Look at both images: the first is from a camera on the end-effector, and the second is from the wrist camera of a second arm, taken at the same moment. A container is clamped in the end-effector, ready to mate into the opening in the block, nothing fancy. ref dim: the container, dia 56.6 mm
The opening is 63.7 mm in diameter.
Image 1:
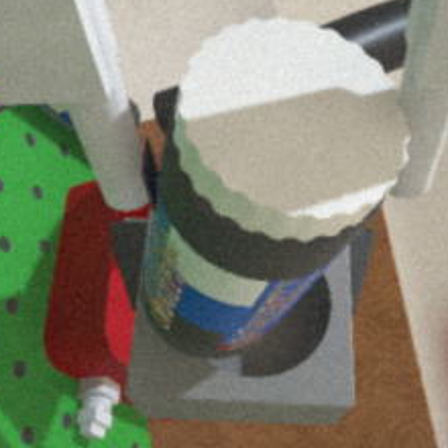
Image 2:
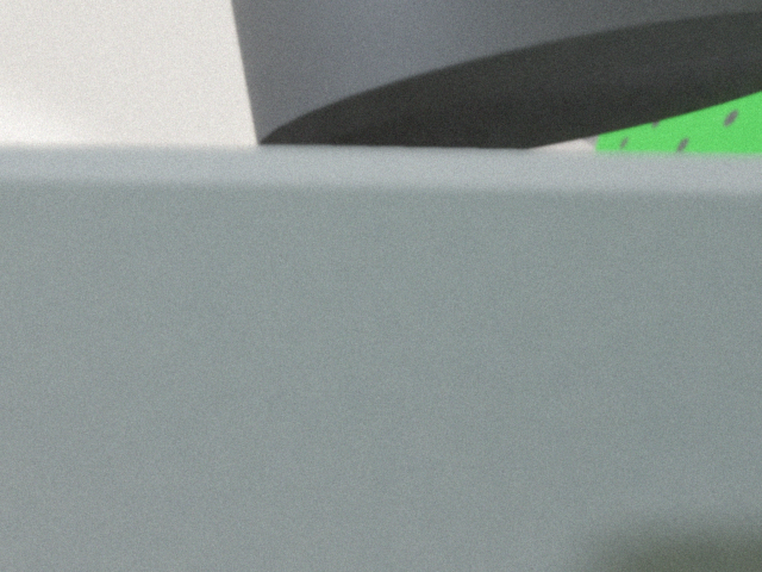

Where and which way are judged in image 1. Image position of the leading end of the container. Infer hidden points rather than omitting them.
(211, 290)

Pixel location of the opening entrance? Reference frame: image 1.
(256, 300)

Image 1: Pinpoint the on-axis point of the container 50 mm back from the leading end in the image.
(234, 244)

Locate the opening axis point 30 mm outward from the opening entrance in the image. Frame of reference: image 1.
(259, 273)

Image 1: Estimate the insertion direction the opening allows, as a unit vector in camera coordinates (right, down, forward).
[-0.05, 0.48, 0.88]

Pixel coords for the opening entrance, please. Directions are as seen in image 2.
(350, 190)

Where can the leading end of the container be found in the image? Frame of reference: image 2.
(519, 132)

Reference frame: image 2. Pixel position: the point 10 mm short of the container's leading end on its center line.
(506, 39)

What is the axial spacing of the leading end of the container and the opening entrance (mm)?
7 mm

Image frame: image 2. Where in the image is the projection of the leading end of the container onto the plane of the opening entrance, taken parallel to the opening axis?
(515, 193)

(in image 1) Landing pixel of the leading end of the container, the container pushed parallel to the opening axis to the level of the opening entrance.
(211, 296)

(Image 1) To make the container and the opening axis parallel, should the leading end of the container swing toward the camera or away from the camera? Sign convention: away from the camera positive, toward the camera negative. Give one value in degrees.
-1.7

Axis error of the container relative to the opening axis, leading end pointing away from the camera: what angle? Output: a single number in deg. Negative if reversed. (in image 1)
+1.7

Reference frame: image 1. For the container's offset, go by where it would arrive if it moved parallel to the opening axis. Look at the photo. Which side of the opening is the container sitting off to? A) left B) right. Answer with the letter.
A

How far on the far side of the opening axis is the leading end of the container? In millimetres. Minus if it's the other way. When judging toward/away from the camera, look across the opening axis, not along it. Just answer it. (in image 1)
+2

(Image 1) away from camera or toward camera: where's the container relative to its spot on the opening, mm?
away from camera, 2 mm

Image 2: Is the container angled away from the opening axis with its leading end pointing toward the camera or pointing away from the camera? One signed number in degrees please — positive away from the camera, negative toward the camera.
-0.7

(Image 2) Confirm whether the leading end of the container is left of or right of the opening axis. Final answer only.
Right
